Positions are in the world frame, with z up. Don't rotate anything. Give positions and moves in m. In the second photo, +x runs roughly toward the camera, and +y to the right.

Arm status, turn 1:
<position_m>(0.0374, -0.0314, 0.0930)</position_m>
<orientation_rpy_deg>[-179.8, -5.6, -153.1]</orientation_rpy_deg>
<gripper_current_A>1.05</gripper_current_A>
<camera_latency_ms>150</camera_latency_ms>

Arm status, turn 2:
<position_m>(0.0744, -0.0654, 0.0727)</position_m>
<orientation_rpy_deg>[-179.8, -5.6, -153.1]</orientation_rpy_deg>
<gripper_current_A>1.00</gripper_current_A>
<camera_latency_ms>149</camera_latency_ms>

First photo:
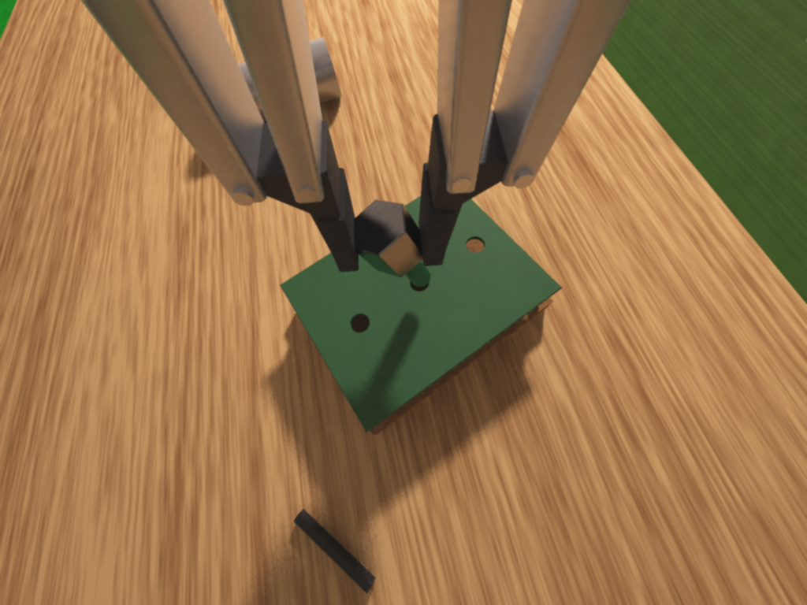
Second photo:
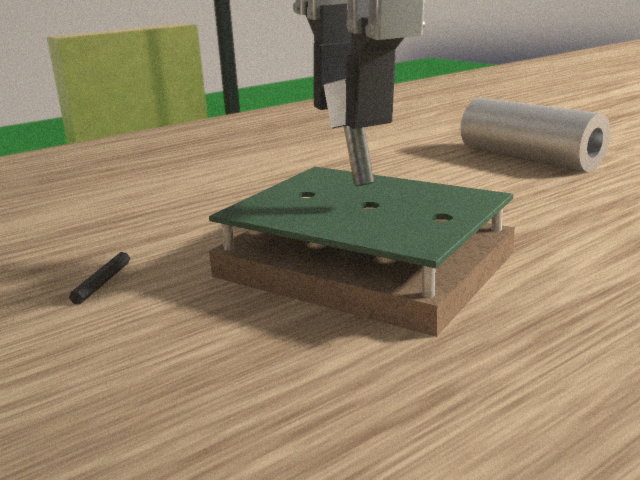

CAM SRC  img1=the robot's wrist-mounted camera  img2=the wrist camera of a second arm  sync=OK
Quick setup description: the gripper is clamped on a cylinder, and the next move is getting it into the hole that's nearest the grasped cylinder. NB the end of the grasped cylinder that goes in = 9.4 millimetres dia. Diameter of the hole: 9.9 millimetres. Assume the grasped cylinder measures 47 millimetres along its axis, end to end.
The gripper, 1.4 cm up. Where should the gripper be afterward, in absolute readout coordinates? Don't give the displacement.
(0.0744, -0.0654, 0.0867)
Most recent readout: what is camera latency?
149 ms
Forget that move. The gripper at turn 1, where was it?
(0.0374, -0.0314, 0.0930)
